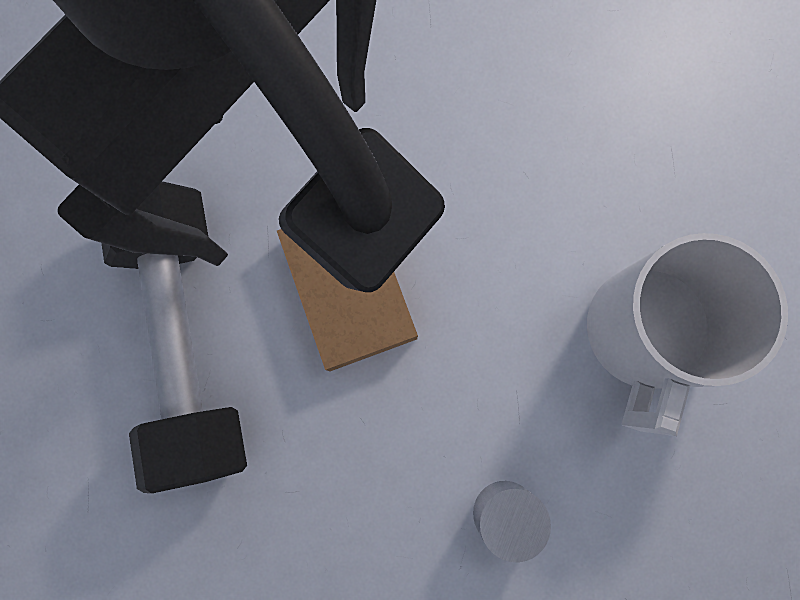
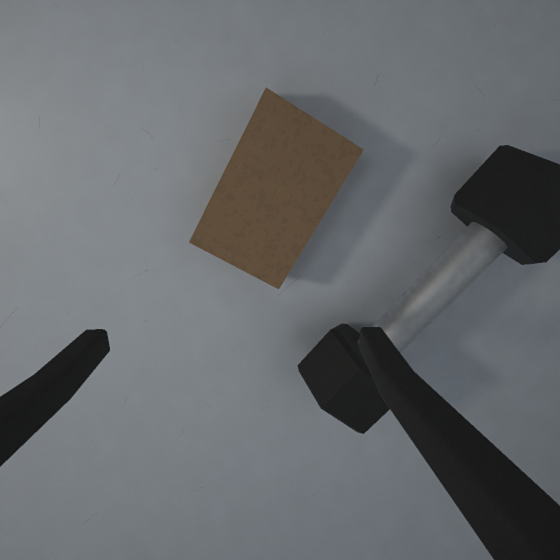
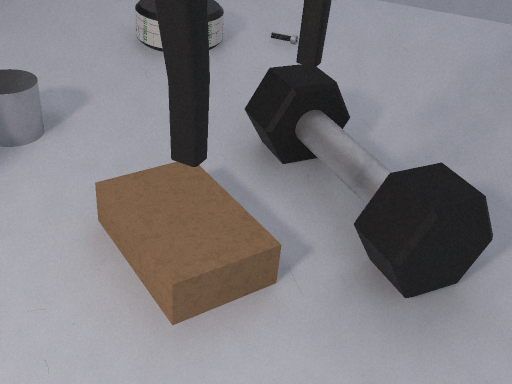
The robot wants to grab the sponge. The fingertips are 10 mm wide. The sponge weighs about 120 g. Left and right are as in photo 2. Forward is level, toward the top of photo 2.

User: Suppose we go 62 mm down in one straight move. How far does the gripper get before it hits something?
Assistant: All the way
